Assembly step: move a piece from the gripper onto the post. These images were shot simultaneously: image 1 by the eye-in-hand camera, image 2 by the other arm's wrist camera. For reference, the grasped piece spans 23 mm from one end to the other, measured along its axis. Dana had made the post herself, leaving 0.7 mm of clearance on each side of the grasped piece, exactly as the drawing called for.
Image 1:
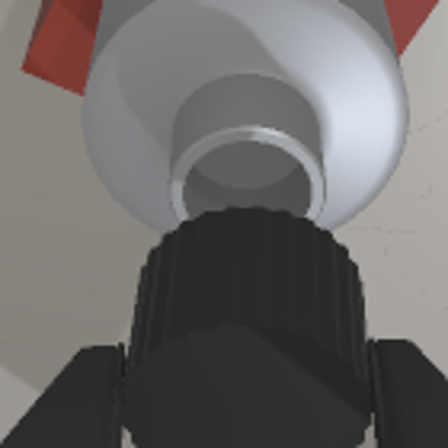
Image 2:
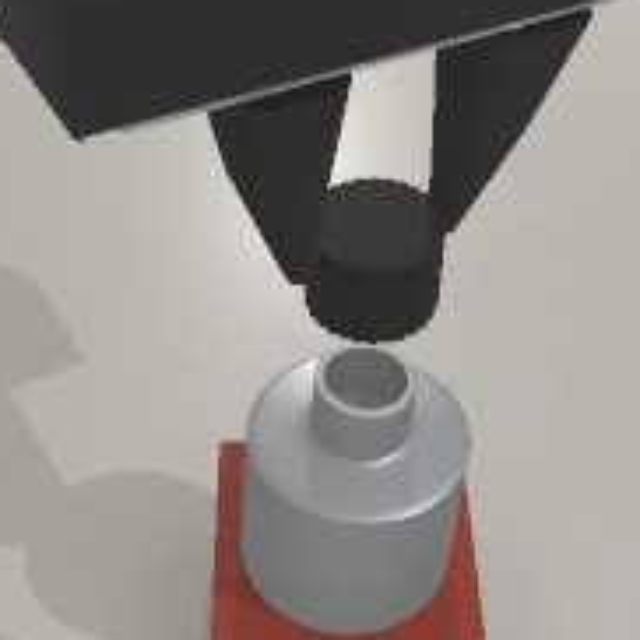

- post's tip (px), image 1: (247, 194)
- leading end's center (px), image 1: (250, 295)
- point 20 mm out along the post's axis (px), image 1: (249, 277)
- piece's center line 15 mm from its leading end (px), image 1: (247, 372)
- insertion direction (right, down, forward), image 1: [-0.04, -0.64, 0.77]
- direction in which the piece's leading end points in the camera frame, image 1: [0.00, -0.64, 0.77]
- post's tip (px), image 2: (366, 377)
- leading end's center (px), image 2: (371, 295)
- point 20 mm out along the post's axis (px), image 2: (373, 319)
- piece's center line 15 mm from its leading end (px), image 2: (374, 248)
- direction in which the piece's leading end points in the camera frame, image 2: [-0.06, 0.76, 0.65]
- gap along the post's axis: 0.0262 m
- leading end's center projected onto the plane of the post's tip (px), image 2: (362, 372)
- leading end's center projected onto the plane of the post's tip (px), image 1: (247, 185)
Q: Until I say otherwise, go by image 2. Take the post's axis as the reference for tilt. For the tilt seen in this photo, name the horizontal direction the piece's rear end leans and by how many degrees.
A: Left, 2°
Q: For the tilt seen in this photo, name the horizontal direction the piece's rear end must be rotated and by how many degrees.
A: Right, 2°
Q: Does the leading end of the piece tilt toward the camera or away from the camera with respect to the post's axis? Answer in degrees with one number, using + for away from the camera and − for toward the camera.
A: 1
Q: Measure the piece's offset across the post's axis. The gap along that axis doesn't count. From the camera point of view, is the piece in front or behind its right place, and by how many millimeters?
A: Behind, 1.5 mm
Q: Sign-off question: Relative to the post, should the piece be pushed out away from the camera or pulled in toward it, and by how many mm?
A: In toward the camera, 1.5 mm
